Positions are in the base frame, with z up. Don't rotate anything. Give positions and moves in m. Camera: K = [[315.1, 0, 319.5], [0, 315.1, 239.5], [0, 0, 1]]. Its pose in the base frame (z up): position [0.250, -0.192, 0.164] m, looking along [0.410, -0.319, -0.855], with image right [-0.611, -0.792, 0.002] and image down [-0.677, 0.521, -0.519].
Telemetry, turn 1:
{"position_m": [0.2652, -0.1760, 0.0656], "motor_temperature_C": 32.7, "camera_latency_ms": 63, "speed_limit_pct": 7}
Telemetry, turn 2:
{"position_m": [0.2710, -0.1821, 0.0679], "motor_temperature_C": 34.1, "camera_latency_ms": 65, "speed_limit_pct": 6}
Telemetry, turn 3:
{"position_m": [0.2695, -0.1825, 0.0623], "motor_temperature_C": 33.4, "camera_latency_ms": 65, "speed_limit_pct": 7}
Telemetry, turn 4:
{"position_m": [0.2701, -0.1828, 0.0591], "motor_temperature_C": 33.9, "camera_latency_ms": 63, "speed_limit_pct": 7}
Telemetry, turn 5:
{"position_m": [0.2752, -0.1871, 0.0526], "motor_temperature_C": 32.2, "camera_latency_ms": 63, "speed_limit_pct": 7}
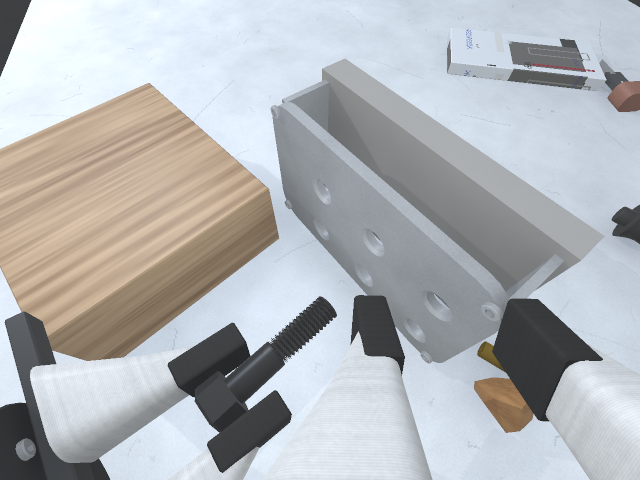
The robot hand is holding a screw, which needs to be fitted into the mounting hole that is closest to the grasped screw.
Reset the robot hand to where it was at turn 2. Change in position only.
[-0.0042, 0.0050, 0.0153]
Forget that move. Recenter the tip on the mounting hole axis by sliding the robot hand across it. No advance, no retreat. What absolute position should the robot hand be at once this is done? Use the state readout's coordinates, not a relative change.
[0.2854, -0.1871, 0.0520]
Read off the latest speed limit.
7%
